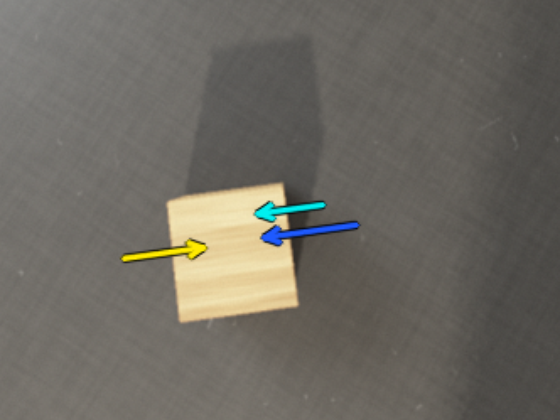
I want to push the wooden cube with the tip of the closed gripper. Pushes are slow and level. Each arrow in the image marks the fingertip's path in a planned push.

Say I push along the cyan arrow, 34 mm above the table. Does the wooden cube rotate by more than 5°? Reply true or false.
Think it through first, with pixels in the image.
The push goes from (322, 204) to (258, 213).
In the image, it goes mostly left.
The center of mass is at (235, 246).
The push's line passes above the center of mass.
Pushing left, above the center of mass, turns it counterclockwise.
Answer: true
